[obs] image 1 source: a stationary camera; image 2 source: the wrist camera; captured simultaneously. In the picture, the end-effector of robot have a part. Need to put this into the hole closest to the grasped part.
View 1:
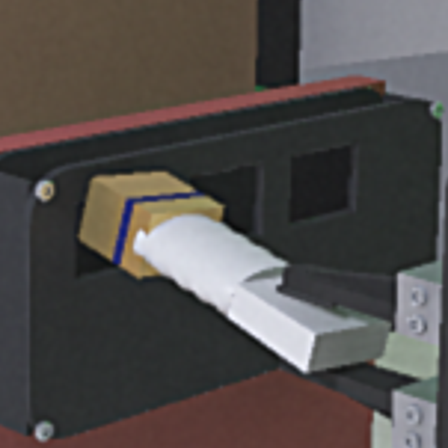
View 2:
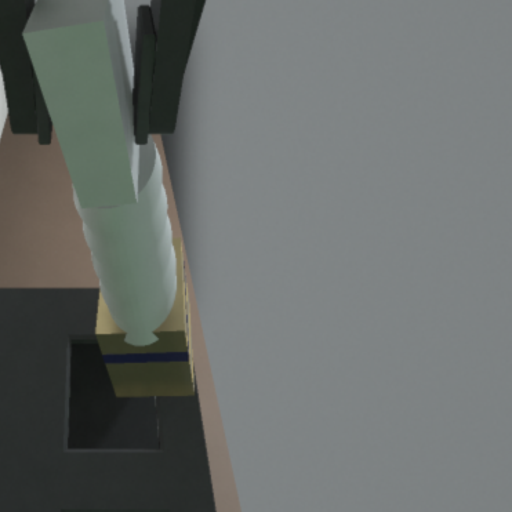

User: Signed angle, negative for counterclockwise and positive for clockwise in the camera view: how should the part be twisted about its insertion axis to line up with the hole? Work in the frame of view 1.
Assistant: -5°
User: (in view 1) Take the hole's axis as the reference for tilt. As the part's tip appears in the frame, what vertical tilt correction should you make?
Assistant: Tip tilted down
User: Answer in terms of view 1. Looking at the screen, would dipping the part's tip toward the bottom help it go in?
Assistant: Yes
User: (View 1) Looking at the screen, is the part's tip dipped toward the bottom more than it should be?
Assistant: No
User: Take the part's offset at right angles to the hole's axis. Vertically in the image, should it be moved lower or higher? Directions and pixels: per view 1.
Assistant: Lower
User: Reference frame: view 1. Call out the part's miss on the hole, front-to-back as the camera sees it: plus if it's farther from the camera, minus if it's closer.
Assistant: -11.1 mm
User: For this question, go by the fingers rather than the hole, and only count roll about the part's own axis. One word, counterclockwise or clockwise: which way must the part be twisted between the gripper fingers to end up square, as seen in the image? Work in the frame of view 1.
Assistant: counterclockwise
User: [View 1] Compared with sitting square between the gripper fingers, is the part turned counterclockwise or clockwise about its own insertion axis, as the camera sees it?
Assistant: Clockwise
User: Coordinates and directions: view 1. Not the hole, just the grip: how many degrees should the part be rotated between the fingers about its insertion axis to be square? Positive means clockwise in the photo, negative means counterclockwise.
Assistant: -5°
